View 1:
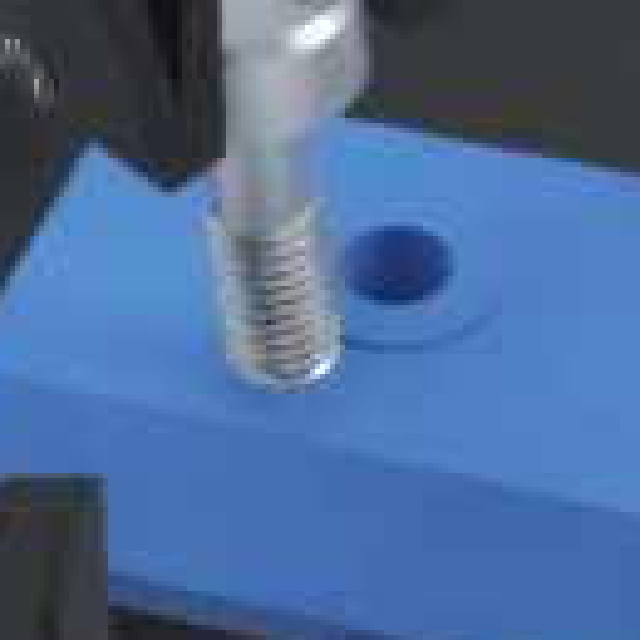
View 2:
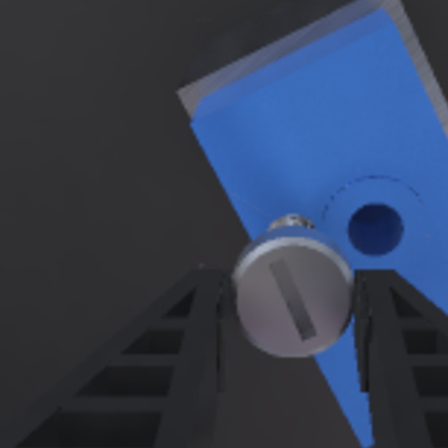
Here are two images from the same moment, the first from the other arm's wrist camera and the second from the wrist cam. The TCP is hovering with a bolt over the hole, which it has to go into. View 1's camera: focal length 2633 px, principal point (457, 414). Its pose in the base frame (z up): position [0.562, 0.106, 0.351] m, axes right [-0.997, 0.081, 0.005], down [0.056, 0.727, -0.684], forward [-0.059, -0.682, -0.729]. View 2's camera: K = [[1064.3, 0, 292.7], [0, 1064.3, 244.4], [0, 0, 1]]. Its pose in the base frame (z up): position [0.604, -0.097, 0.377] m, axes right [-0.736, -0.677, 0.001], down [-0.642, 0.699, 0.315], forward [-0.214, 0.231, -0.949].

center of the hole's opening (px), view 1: (395, 264)
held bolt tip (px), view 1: (284, 351)
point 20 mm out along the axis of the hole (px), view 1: (392, 91)
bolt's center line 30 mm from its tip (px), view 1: (247, 66)
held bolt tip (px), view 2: (292, 239)
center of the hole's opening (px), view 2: (375, 229)
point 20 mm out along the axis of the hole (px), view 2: (384, 266)
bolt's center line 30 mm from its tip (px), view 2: (293, 285)
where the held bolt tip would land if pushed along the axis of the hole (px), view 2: (292, 237)
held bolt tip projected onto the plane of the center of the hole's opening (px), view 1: (284, 363)
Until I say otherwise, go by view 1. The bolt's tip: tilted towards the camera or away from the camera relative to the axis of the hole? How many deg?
towards, 3 deg
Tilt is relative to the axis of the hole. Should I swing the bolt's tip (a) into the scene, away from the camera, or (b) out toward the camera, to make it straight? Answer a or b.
a
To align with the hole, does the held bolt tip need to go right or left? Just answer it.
right
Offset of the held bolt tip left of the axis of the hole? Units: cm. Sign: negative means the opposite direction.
1.00
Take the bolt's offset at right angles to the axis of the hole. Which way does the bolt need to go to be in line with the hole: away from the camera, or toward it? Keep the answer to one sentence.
It needs to go away from the camera.
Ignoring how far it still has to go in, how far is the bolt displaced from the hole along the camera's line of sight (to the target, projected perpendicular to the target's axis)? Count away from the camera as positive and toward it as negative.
-11.7 mm
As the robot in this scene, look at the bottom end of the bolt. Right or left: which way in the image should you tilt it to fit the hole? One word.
left
